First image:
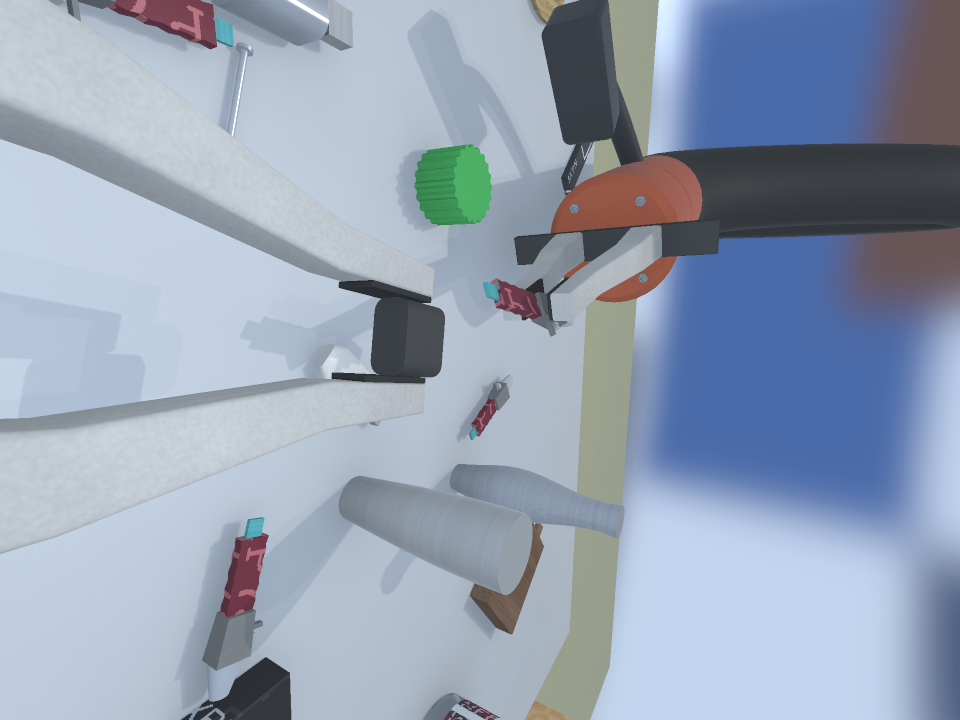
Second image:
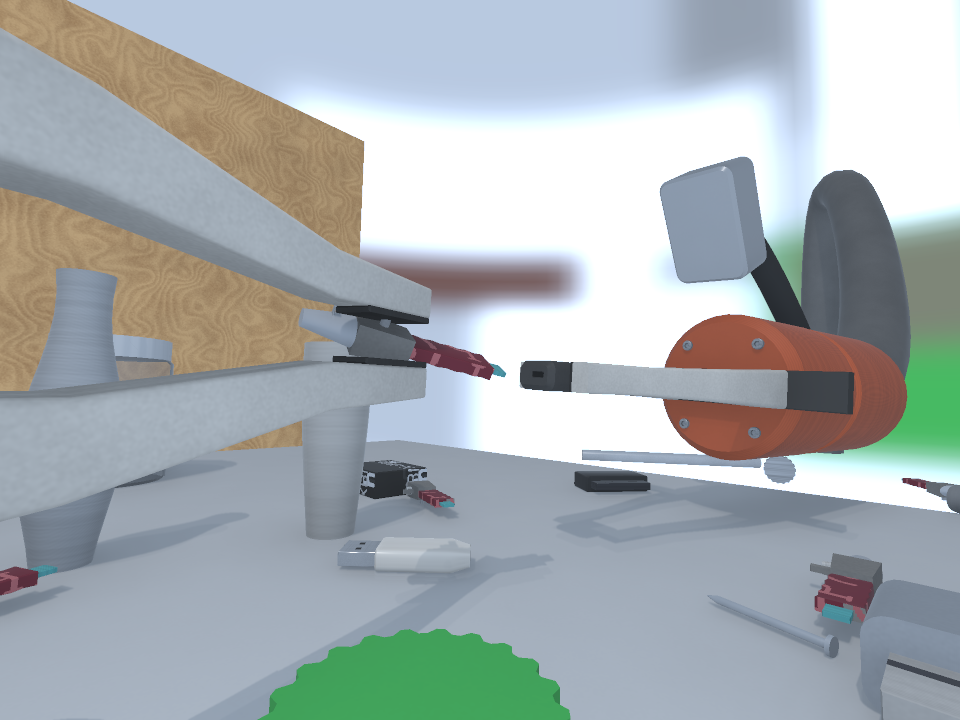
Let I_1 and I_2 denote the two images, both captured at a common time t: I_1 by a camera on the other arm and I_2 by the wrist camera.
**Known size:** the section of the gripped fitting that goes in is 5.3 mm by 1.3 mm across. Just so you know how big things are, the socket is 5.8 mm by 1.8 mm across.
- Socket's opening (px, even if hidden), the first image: (432, 333)
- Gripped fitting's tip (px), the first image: (485, 289)
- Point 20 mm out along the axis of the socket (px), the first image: (471, 340)
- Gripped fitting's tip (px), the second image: (501, 371)
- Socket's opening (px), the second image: (537, 374)
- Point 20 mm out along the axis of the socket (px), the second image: (488, 371)
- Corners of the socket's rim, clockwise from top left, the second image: (532, 371), (543, 371), (543, 377), (532, 376)
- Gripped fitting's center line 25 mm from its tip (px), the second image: (420, 349)
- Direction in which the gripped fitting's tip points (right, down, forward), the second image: [0.84, 0.23, 0.49]
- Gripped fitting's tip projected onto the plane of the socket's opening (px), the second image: (572, 376)
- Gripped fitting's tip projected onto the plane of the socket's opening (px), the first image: (437, 270)
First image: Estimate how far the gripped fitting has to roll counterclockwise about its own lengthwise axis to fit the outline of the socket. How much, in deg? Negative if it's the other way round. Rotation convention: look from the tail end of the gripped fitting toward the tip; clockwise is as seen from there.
25
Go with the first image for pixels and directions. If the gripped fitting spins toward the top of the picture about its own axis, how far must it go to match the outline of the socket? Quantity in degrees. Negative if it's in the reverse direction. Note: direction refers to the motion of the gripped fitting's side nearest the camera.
-25
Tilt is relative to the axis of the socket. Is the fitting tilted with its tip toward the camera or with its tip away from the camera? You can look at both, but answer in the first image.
It's tilted 10° with its tip away from the camera.
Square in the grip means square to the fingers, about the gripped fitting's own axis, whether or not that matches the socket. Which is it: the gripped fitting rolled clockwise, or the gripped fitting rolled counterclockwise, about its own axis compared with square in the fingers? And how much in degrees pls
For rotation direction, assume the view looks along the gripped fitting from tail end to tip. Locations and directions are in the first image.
25° clockwise
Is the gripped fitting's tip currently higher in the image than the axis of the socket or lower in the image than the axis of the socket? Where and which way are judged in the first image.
Higher
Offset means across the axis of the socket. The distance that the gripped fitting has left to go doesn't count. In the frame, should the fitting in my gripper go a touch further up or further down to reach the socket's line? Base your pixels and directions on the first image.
down
